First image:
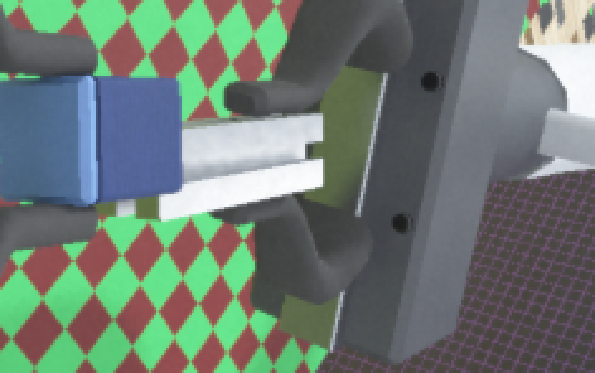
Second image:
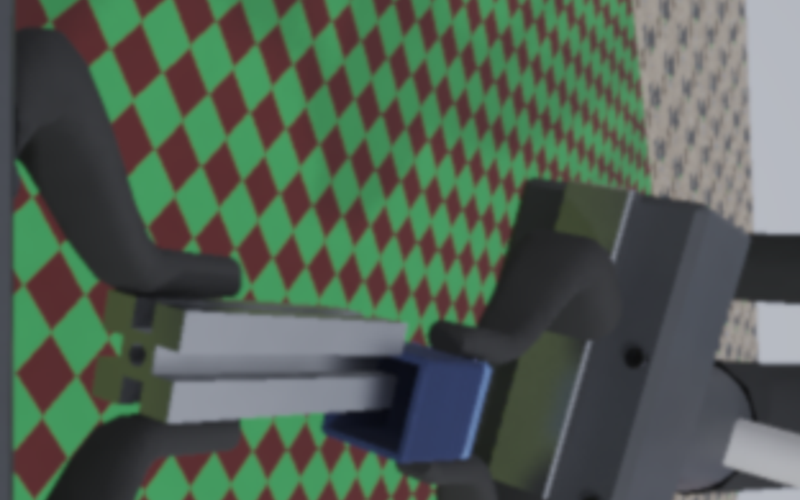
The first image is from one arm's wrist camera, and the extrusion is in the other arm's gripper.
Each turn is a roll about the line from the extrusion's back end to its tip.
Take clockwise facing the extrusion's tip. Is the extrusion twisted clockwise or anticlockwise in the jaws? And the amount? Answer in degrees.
13° anticlockwise
